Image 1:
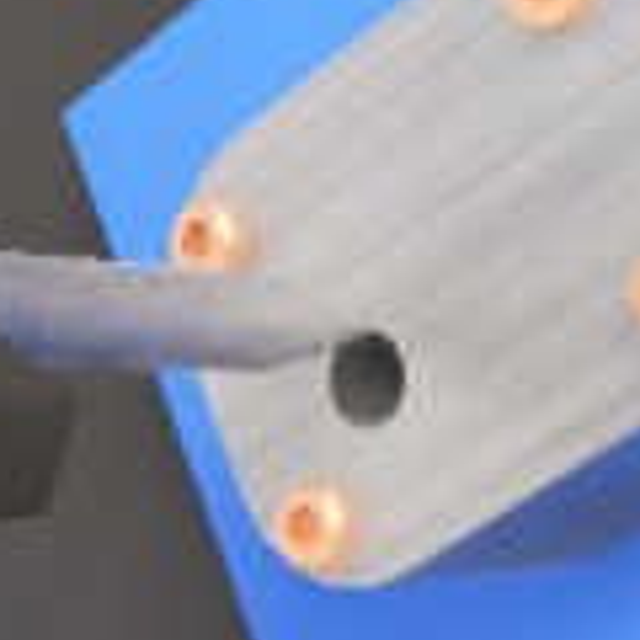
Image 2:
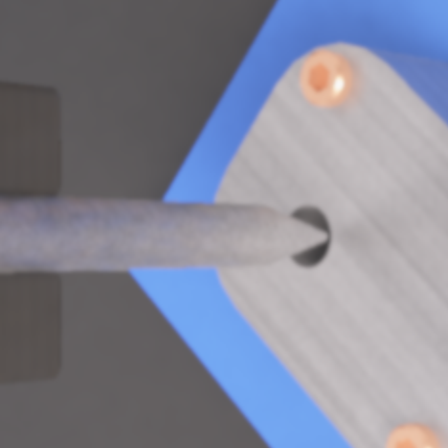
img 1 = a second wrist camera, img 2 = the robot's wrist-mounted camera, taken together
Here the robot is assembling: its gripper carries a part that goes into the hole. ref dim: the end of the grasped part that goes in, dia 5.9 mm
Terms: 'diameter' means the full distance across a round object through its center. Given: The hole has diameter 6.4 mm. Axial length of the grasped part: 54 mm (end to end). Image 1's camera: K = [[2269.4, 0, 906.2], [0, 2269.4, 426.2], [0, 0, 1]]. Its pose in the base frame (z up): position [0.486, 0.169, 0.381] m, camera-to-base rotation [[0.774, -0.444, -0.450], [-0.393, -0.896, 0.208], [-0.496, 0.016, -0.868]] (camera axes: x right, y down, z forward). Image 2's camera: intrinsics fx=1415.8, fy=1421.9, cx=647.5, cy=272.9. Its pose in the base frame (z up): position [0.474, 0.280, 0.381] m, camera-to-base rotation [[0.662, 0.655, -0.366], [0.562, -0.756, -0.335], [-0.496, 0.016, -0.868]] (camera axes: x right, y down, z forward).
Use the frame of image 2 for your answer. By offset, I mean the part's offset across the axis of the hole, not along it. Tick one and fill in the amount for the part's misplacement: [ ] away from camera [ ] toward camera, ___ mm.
Toward camera, 3 mm

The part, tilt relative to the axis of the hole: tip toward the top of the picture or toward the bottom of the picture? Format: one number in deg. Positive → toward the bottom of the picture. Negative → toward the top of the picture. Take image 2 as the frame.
0

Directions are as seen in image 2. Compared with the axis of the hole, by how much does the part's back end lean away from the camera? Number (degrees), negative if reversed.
-1
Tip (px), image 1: [367, 327]
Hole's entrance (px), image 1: [366, 379]
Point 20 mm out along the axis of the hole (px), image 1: [113, 378]
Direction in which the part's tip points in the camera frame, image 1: [0.49, 0.00, 0.87]
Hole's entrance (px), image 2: [307, 236]
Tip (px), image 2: [323, 236]
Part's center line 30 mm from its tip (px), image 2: [69, 234]
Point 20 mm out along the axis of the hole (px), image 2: [149, 234]
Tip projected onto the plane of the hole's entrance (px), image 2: [333, 236]
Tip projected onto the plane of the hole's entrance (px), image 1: [383, 328]

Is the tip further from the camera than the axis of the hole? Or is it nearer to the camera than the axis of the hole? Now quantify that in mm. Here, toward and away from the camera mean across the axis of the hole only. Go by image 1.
Nearer, 1 mm

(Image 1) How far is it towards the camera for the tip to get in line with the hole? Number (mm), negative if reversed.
-1
